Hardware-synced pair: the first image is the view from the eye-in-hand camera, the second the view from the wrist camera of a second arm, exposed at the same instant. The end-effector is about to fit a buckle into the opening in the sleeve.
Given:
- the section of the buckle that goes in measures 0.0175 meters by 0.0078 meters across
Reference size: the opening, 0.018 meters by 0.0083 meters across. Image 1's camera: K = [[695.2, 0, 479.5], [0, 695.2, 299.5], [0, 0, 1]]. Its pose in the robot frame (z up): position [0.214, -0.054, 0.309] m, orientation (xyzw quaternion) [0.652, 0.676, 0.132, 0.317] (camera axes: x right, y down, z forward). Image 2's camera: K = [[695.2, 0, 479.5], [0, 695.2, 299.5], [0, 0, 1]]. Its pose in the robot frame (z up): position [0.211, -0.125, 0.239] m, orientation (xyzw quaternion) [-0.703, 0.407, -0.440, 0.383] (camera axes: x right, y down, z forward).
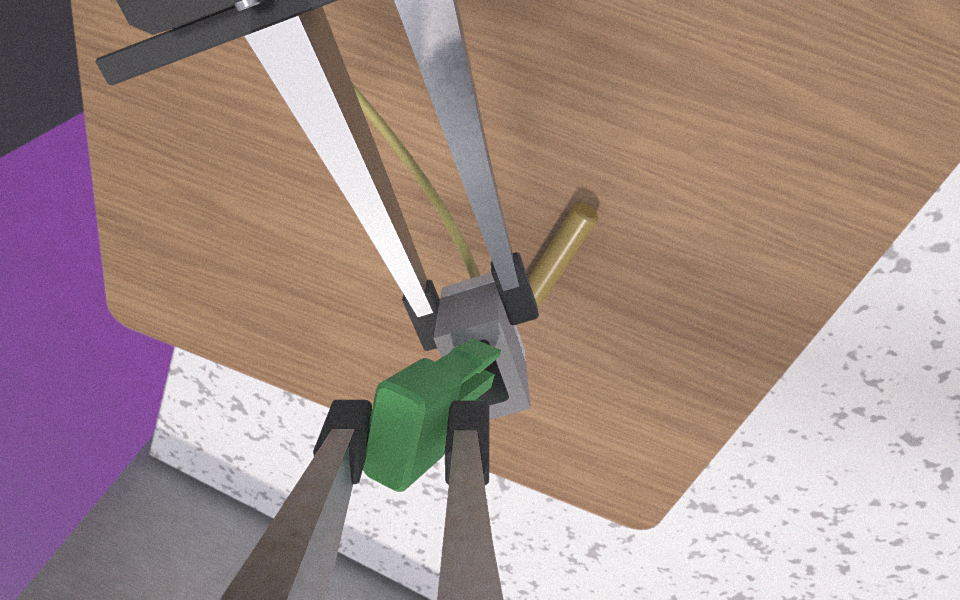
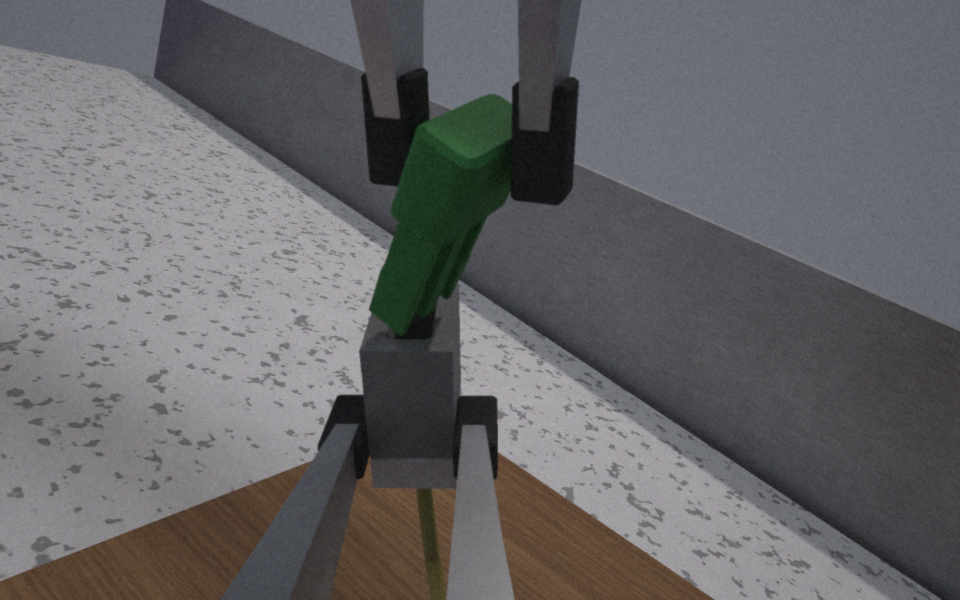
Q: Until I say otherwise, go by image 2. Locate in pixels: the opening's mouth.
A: [413, 314]
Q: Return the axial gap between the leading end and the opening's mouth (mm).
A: 4.0 mm
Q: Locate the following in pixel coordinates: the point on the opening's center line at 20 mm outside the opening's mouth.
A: [407, 216]
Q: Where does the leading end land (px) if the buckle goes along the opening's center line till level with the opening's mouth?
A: [412, 321]
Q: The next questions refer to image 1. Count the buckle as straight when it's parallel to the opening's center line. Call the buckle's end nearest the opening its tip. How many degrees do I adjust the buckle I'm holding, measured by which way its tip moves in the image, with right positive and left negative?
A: -24°
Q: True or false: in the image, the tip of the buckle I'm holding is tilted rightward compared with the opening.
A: True
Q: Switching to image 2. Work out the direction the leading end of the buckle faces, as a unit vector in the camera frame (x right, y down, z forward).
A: [-0.33, 0.66, 0.67]
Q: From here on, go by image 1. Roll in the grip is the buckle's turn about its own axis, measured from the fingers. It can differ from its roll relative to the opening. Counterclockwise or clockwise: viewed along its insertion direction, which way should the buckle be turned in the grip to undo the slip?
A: It should be turned counterclockwise in the grip.
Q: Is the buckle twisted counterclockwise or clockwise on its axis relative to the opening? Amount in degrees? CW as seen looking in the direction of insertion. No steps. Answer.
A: Clockwise, 31°
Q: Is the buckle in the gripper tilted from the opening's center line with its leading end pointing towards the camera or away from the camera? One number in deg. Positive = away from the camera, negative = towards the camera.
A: 9
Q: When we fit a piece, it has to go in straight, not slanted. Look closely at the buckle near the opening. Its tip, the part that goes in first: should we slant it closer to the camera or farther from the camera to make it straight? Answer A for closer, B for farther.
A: A
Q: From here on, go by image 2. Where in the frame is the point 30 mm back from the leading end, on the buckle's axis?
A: [462, 175]
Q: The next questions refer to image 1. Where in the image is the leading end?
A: [479, 373]
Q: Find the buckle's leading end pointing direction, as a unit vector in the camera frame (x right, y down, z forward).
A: [0.42, -0.22, 0.88]
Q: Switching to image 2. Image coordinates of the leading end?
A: [411, 302]
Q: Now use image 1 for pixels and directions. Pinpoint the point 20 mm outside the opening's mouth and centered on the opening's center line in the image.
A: [482, 419]
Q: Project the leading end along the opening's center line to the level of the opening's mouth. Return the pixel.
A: [479, 365]
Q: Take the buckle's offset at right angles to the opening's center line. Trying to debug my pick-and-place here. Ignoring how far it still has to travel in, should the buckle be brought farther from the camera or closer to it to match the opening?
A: Farther
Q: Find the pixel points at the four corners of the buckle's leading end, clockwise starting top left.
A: [472, 338], [501, 350], [486, 408], [457, 396]
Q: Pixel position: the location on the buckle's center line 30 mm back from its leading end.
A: [415, 420]
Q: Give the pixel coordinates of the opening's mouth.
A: [483, 374]
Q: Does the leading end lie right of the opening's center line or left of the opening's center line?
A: Left
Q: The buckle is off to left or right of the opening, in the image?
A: Left
